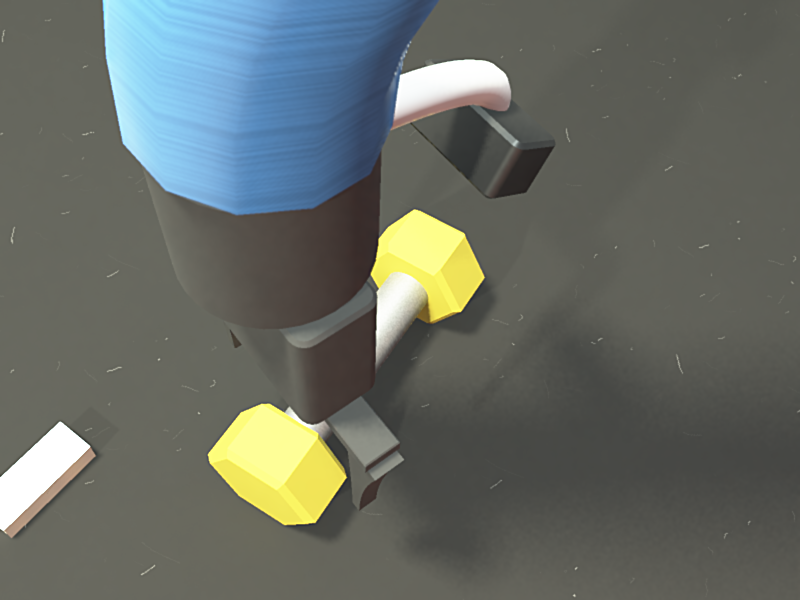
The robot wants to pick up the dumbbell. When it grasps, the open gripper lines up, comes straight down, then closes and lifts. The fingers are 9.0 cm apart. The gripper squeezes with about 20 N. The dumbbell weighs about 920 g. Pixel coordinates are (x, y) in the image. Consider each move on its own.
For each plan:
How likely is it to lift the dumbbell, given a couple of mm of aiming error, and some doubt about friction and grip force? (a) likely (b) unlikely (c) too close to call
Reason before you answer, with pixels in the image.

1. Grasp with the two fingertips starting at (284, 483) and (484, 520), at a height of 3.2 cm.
Way in: a finger hits the dumbbell at (271, 472).
Answer: b

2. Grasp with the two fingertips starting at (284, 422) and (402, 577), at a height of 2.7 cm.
Way in: a finger hits the dumbbell at (273, 407).
Answer: b
